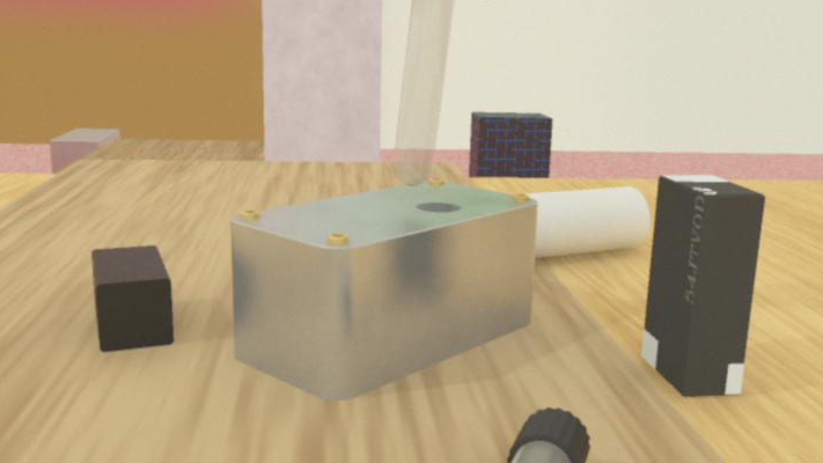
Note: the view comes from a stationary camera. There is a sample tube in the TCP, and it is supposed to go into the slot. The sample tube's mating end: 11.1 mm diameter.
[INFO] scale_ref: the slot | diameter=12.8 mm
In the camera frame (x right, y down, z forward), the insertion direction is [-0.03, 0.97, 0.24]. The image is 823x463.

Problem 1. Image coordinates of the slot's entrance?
x=438, y=207
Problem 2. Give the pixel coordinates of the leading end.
x=410, y=185
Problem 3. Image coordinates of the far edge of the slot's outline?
x=438, y=202
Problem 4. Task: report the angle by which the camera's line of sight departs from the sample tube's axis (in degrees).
77 degrees
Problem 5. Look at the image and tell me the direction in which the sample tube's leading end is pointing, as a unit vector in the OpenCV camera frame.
[-0.13, 0.95, 0.28]
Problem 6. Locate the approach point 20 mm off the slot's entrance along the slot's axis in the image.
x=440, y=135
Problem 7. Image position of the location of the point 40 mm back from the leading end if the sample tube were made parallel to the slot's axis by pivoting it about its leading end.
x=414, y=38
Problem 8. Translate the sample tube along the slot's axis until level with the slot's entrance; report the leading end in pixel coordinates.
x=409, y=204
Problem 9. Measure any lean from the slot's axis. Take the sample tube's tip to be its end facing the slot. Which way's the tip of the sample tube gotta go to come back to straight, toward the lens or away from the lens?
Toward
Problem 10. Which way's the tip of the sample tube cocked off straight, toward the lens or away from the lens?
Away
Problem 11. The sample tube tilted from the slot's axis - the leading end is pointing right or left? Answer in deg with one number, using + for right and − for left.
-6
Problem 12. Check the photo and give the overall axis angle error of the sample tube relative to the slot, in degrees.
6 degrees
